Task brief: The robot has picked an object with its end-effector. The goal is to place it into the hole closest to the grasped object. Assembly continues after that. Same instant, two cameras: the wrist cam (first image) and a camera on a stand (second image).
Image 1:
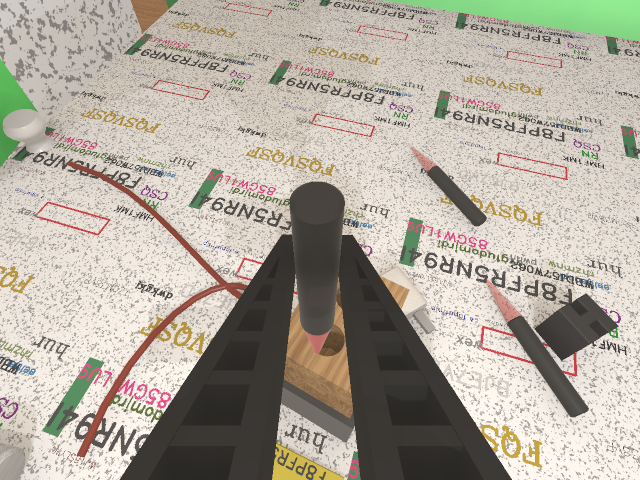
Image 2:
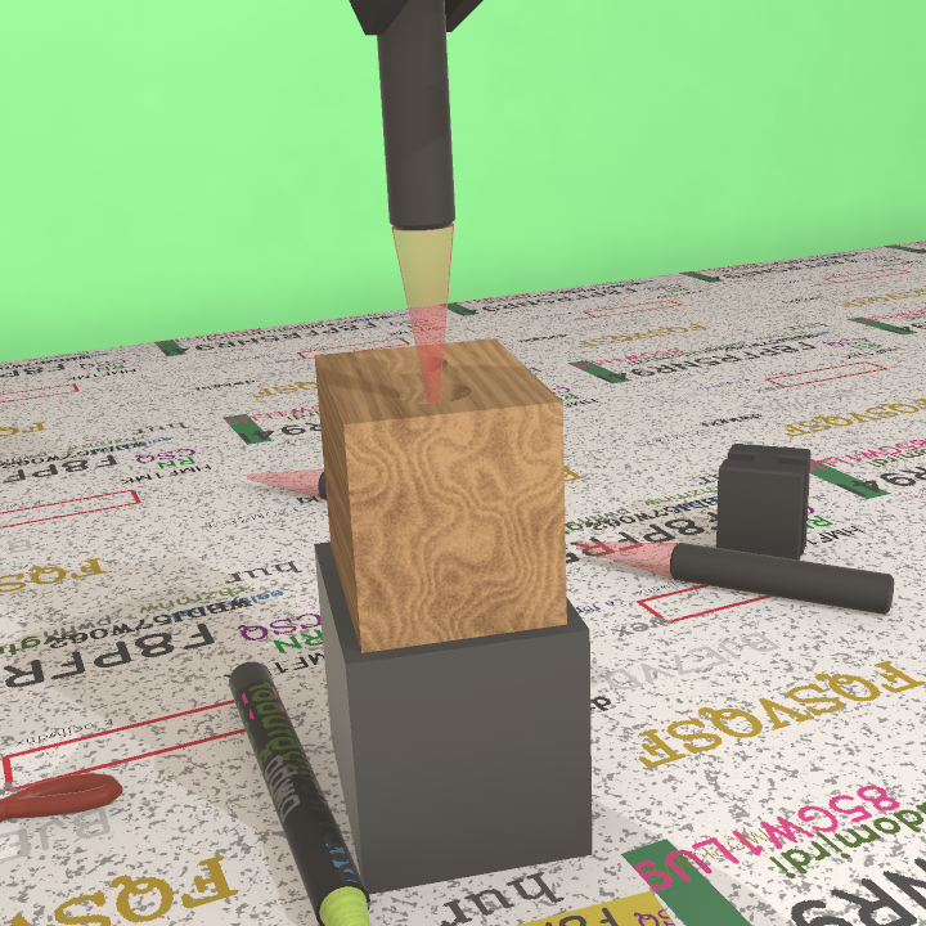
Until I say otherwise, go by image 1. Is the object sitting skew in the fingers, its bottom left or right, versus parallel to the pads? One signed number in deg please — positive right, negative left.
0
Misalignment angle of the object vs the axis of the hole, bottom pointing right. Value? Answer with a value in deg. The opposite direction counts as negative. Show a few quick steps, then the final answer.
Bottom at [317, 351]
50 mm back along its center line: [317, 298]
If it were straight, that would be at [317, 298]
The difference has a component of 0.4 px left
At about 3.23 px/mm, that's 0.4 / 3.23 = 0.1 mm
Its top leans asin(0.1 / 50) = 0° that way
Answer: 0
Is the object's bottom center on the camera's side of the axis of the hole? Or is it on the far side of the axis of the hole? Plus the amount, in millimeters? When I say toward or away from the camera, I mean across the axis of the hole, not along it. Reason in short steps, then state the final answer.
Image 1: bottom at [317, 351], hole at [327, 339]
Image 2: bottom at [433, 401], hole at [433, 392]
Let g be the gap along the axis, d the offset away from image 1's camera, and s the offset to the right in image 1
s ≈ -4.1 mm
In image 1 it looks -5.0 mm out along the axis: 0.34 g + 0.94 d + 0.03 s = -5.0
In image 2 it looks -1.7 mm out along the axis: 0.96 g + 0.22 d + 0.16 s = -1.7
Solving: g = 0.1 mm, d = -5.2 mm
Answer: camera's side, 5.2 mm
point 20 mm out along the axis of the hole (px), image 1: [328, 320]
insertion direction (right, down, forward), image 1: [-0.01, 0.56, 0.83]
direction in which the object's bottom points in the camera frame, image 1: [-0.01, 0.56, 0.83]
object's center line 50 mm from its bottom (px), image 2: [416, 126]
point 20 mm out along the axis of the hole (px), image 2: [427, 290]
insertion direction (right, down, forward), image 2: [0.04, 0.94, 0.33]
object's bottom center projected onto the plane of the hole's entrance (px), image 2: [433, 402]
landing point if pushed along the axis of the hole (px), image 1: [317, 351]
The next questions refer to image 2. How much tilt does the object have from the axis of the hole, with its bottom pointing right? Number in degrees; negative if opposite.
0
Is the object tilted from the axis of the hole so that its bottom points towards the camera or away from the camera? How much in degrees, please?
0 degrees
